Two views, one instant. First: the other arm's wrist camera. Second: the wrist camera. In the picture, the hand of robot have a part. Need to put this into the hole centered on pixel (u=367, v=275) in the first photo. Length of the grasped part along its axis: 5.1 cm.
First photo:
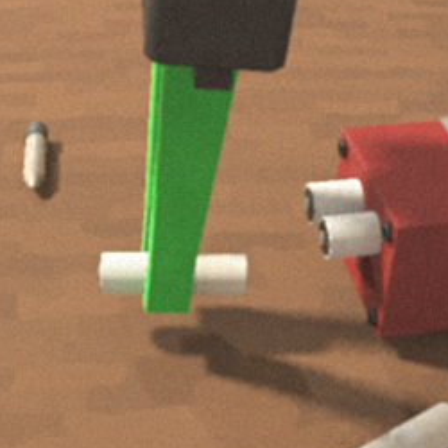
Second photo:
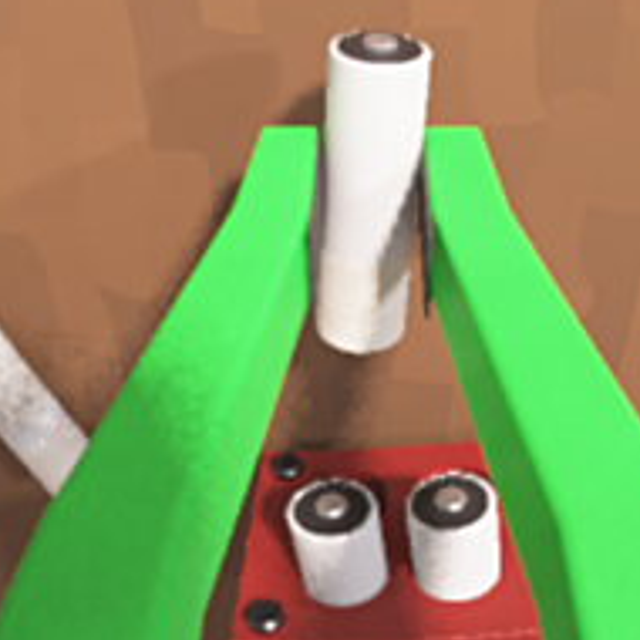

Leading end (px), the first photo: (245, 274)
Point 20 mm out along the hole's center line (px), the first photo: (313, 282)
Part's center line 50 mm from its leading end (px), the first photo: (102, 274)
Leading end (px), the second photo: (359, 326)
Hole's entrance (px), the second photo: (350, 497)
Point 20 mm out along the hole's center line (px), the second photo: (336, 423)
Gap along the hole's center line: 0.0426 m
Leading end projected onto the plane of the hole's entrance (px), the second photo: (385, 499)
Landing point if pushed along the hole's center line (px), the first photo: (361, 261)
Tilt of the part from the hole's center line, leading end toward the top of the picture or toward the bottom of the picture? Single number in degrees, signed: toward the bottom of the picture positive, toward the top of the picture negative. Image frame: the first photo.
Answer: 7
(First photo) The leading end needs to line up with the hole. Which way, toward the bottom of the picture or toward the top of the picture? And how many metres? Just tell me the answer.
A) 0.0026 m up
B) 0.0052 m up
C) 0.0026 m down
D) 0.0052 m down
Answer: D
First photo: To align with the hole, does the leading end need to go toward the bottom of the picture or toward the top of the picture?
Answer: Down
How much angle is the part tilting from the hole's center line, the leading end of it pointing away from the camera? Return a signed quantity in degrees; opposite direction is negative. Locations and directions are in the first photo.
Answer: -7
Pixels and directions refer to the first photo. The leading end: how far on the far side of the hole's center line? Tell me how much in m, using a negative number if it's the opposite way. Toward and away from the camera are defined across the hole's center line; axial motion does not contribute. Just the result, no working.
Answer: 0.0043
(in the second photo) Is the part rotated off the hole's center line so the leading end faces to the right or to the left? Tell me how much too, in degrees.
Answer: Left, 9°
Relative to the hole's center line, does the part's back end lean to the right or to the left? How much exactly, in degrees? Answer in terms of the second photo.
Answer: Right, 9°
